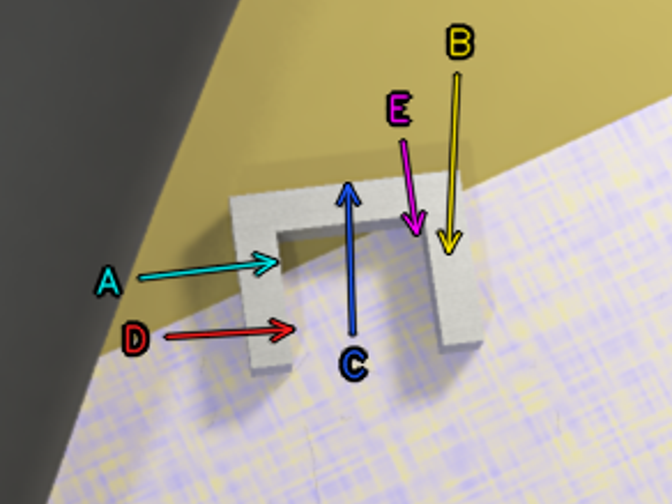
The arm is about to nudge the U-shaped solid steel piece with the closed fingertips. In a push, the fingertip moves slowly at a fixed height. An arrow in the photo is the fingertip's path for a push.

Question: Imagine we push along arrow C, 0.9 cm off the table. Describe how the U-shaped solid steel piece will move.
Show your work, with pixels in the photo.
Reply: The push goes from [352, 333] to [347, 185].
In the photo, it goes mostly up.
The center of mass is at [352, 254].
The push's line passes through the center of mass.
Pushing up, through the center of mass, slides it with almost no turn.
Answer: It slides along with almost no turn.
